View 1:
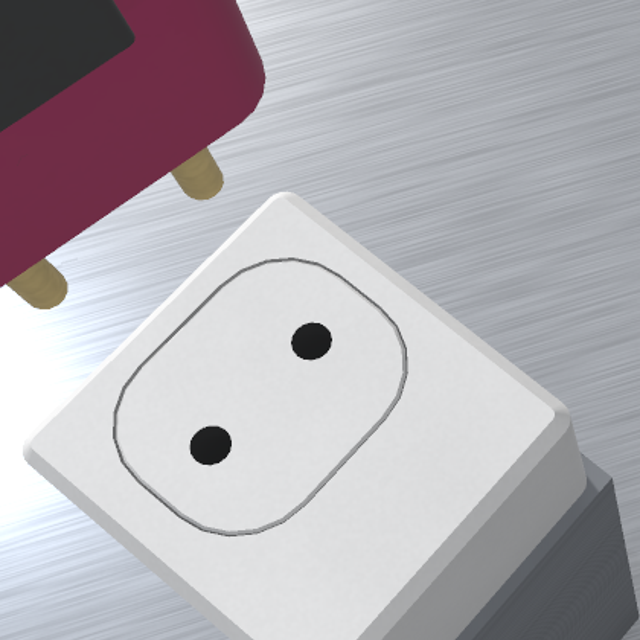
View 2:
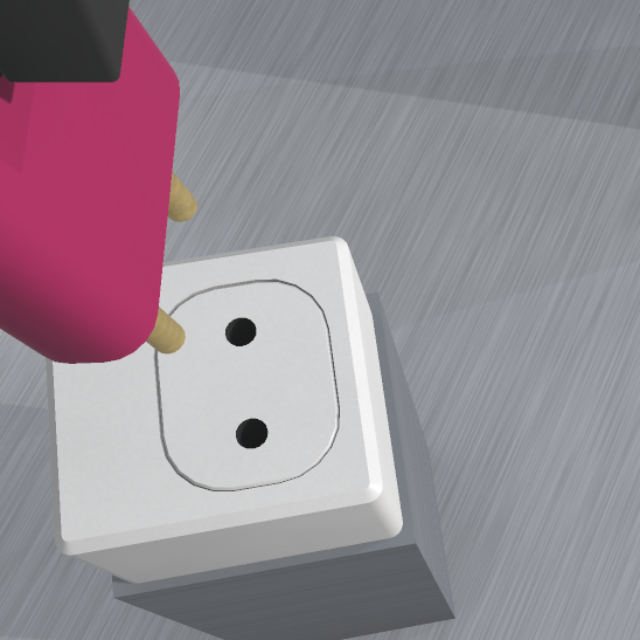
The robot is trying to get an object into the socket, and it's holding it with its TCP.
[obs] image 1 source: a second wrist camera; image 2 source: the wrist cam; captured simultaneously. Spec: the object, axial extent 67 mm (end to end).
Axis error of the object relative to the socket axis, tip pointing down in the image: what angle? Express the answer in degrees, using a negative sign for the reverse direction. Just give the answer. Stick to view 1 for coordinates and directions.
-4
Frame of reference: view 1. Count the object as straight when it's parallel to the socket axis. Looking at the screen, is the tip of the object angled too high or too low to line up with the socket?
Too high
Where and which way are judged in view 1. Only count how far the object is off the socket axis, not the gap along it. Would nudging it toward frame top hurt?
Yes
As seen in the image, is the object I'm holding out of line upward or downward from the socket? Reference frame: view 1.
upward
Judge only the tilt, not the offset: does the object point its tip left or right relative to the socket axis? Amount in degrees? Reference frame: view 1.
5 degrees left
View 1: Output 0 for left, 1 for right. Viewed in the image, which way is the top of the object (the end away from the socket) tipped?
1
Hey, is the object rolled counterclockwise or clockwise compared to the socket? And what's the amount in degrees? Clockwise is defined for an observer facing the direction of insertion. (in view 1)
10 degrees clockwise
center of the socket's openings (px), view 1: (261, 392)
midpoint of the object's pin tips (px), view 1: (126, 236)
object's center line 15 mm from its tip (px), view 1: (75, 174)
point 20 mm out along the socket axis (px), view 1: (212, 336)
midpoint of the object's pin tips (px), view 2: (177, 273)
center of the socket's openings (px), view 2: (246, 381)
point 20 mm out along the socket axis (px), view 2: (213, 338)
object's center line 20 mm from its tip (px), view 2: (104, 201)
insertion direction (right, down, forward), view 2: [-0.03, 0.30, 0.95]
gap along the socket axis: 43.8 mm
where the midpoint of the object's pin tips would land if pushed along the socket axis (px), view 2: (256, 382)
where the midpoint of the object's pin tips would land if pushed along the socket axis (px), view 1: (254, 382)
